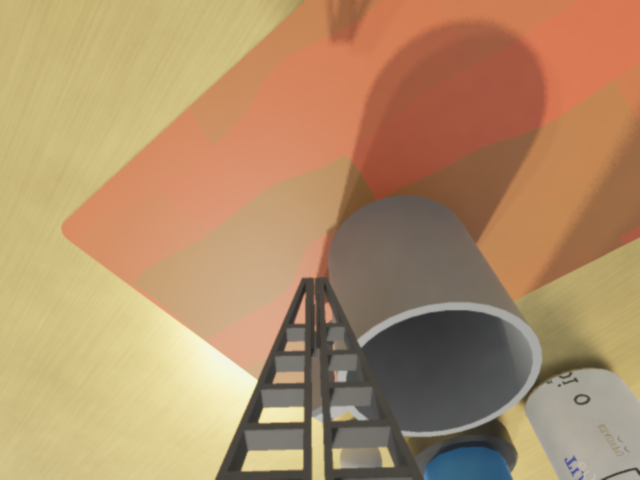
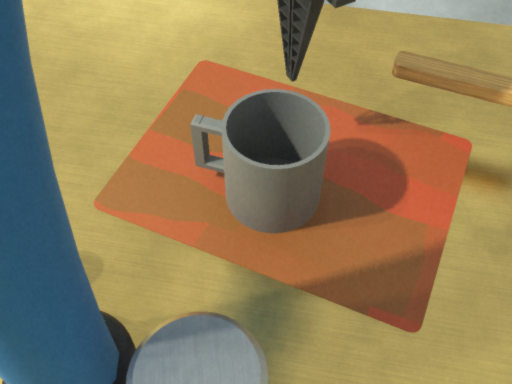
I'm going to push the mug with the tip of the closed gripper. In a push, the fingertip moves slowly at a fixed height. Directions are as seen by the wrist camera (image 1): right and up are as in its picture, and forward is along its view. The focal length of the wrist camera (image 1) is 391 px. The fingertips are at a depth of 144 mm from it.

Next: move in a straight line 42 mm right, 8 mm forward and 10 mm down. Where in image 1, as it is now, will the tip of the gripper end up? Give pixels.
[422, 305]

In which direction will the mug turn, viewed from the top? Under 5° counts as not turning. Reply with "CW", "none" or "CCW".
CW

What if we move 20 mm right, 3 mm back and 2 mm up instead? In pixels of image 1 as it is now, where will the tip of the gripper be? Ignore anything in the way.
[369, 275]

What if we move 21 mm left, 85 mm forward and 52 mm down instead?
[281, 354]

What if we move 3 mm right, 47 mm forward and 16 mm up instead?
[322, 237]

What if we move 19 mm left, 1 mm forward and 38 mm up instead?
[264, 177]
